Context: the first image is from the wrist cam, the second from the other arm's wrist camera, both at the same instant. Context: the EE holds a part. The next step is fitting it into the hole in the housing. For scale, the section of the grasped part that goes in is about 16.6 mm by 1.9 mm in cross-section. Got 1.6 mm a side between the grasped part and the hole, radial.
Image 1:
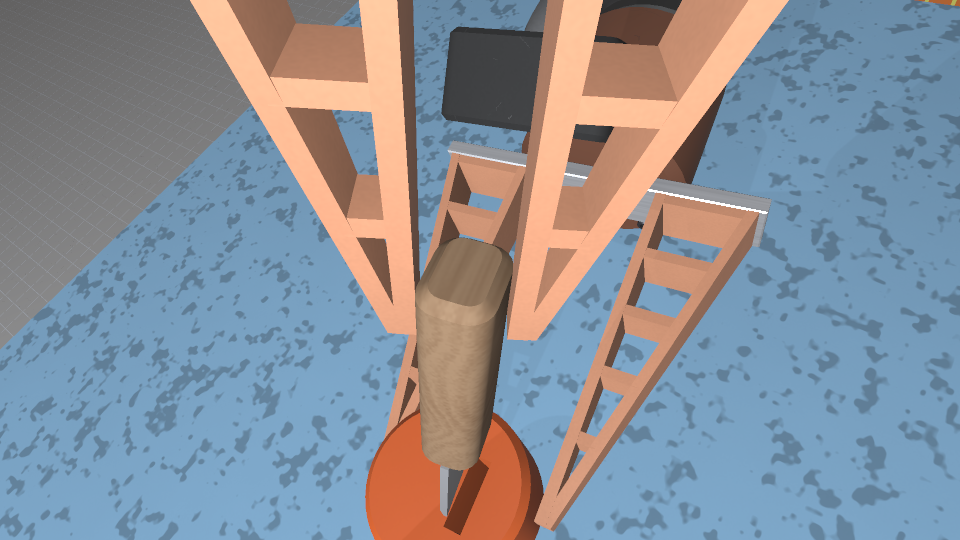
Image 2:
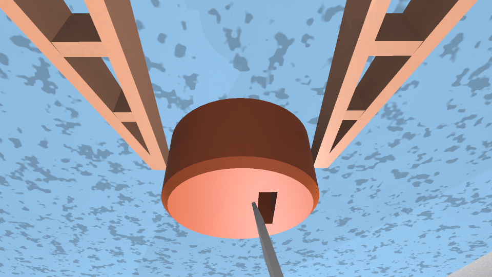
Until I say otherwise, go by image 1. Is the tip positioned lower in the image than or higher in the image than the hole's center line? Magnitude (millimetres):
0.3 mm higher
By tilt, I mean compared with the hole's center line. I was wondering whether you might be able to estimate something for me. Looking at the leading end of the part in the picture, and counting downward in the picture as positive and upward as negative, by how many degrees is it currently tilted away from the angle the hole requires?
+10°
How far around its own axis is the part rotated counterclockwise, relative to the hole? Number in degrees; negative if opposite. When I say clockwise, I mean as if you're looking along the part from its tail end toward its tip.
8
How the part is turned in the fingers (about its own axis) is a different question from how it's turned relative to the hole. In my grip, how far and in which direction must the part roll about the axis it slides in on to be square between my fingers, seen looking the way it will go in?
17° counterclockwise
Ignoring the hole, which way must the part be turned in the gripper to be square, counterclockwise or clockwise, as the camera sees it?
It must be turned counterclockwise in the gripper.
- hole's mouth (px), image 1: (467, 493)
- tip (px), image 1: (454, 491)
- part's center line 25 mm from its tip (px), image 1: (456, 450)
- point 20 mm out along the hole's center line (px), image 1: (445, 478)
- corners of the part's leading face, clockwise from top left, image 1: (460, 467), (464, 468), (447, 516), (443, 515)
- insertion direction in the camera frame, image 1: [0.25, 0.50, 0.83]
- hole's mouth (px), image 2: (266, 209)
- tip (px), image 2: (256, 218)
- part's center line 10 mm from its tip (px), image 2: (265, 245)
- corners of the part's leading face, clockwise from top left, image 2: (251, 202), (254, 201), (261, 232), (258, 232)
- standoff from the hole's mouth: 2.3 mm
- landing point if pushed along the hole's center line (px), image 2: (256, 210)
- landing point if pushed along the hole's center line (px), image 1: (456, 493)
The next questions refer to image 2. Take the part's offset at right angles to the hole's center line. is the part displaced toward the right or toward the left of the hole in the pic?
toward the left
